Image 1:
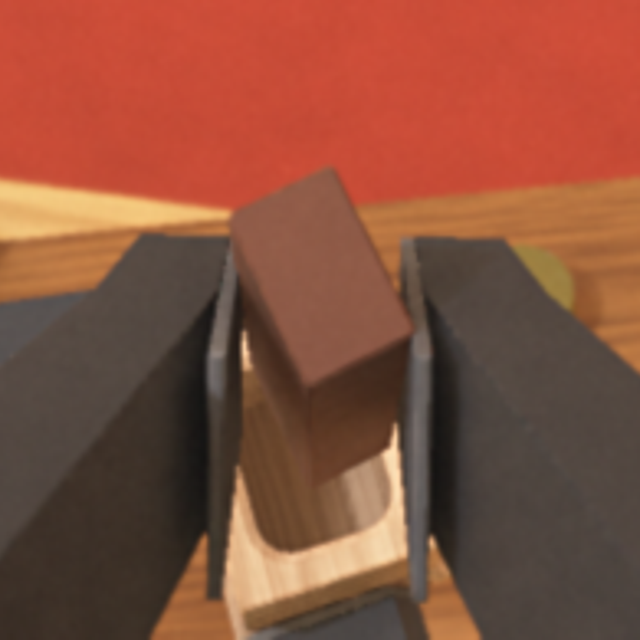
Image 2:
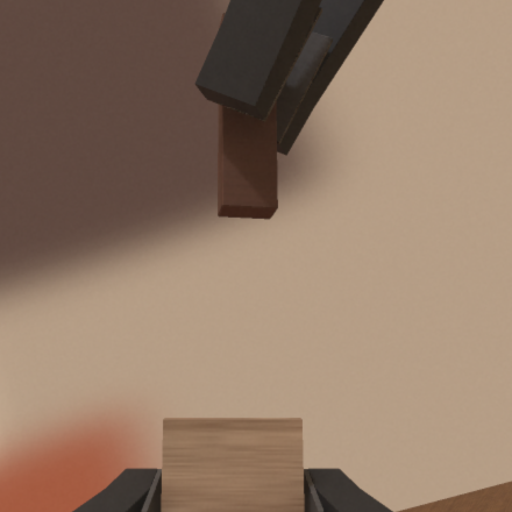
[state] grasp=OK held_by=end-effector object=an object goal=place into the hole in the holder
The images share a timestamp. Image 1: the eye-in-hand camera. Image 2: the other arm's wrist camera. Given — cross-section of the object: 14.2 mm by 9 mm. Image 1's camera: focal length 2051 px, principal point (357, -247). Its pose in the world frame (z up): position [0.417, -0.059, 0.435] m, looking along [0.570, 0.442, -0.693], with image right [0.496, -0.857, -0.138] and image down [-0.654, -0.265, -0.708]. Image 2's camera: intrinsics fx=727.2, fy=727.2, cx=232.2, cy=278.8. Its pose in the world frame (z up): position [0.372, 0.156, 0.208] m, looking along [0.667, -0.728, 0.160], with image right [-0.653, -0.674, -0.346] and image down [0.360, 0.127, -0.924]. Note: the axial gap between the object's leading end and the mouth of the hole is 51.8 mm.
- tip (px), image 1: (319, 401)
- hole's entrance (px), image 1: (307, 446)
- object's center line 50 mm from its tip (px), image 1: (320, 285)
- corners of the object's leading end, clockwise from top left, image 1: (246, 355), (328, 313), (393, 447), (309, 491)
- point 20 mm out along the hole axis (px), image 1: (306, 418)
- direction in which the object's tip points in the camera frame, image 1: [-0.02, 0.46, 0.89]
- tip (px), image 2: (247, 213)
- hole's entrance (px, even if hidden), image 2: (232, 419)
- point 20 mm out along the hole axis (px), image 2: (232, 336)
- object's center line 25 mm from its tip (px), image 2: (246, 122)
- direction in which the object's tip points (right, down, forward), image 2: [0.00, 0.97, -0.23]
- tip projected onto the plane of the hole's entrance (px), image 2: (248, 419)
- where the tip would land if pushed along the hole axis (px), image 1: (318, 476)

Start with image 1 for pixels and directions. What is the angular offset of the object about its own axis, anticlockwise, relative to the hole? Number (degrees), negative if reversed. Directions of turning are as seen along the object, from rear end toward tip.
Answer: 9

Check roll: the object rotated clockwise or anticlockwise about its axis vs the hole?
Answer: anticlockwise

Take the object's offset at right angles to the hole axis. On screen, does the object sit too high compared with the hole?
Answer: No

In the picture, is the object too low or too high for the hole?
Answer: It's too low in the picture.

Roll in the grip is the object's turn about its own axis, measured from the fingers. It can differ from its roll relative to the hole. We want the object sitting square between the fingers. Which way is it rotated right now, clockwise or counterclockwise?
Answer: Right now it's rotated counterclockwise, by 27°.

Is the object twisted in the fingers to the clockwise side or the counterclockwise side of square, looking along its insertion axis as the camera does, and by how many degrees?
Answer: the counterclockwise side, 27 degrees

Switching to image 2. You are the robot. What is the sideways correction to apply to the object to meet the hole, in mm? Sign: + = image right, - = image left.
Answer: -3.7 mm

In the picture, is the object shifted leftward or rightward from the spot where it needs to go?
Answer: It's shifted rightward.
